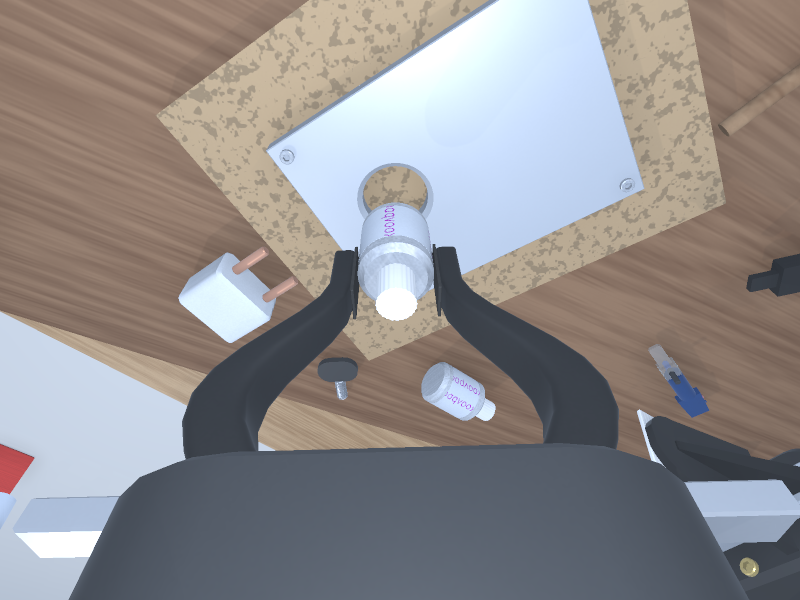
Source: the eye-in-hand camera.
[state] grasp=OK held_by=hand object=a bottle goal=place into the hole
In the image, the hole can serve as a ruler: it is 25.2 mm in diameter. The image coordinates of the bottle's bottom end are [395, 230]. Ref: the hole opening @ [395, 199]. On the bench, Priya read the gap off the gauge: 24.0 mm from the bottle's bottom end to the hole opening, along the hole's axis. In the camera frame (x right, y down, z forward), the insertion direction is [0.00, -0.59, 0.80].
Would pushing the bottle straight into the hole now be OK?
Yes. It's lined up and straight, so push it straight in.
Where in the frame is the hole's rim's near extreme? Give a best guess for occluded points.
[394, 168]
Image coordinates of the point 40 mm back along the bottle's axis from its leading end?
[396, 301]
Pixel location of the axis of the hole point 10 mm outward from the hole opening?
[395, 211]
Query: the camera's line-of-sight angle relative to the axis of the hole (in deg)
25°
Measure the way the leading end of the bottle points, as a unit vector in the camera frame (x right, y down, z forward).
[0.00, -0.60, 0.80]
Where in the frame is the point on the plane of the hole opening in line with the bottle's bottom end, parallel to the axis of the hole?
[394, 199]
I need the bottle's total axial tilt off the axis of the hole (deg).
0°
